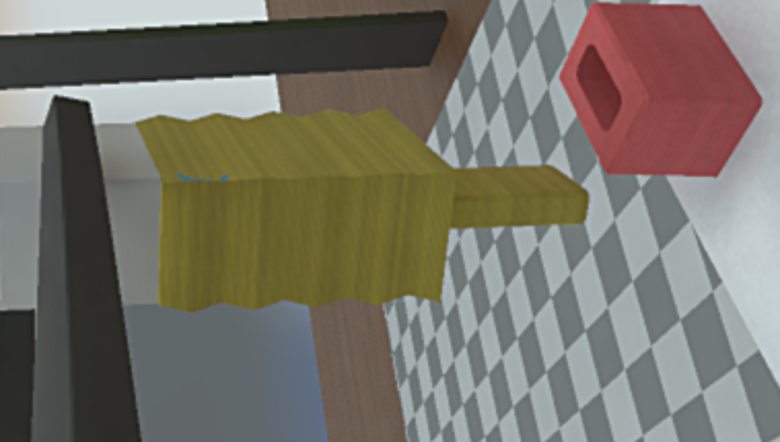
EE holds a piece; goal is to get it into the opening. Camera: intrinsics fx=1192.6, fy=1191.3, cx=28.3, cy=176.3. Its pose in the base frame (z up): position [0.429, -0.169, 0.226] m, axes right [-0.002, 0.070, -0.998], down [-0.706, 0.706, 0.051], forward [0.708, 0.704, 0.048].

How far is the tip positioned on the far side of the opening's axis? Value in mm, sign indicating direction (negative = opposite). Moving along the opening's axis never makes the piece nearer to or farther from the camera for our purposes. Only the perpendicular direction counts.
-2
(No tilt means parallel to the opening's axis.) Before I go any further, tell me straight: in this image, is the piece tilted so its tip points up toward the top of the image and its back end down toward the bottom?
Yes
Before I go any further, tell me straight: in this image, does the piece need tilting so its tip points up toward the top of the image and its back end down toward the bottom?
No
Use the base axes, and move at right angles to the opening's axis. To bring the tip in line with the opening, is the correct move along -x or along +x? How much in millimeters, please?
10 mm +x
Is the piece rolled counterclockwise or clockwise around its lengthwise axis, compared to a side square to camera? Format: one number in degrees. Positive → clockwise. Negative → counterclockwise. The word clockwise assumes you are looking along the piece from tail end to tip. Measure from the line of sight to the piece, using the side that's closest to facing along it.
22
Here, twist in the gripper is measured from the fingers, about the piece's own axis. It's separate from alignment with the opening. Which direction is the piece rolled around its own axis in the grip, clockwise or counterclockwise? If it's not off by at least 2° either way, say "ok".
Counterclockwise
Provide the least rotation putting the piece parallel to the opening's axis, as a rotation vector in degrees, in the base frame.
[1, 4, 0]
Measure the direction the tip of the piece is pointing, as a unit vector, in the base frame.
[0.06, 0.08, -0.99]
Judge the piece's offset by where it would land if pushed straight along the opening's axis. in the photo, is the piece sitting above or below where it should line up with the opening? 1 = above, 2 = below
2
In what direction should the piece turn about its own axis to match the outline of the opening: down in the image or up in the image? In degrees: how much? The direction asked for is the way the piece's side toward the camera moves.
24° down
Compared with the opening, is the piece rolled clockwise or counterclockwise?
Counterclockwise
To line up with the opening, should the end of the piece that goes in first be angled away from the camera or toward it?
toward
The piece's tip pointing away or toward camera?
away
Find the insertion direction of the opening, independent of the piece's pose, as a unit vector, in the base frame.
[0.00, 0.10, -0.99]
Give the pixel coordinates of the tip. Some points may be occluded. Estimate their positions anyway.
(567, 193)
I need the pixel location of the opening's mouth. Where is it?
(598, 87)
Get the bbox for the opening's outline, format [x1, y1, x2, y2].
[573, 37, 624, 137]
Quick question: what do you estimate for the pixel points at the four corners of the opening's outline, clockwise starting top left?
(590, 37), (624, 101), (606, 137), (573, 73)
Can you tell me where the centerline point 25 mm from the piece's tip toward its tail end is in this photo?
(357, 201)
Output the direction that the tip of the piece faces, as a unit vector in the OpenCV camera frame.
[1.00, -0.03, 0.05]
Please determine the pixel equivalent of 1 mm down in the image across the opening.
8.5
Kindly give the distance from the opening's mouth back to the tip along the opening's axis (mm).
4
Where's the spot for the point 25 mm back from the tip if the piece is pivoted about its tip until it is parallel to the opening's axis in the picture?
(355, 188)
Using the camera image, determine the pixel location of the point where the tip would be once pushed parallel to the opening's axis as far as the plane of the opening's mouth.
(599, 194)
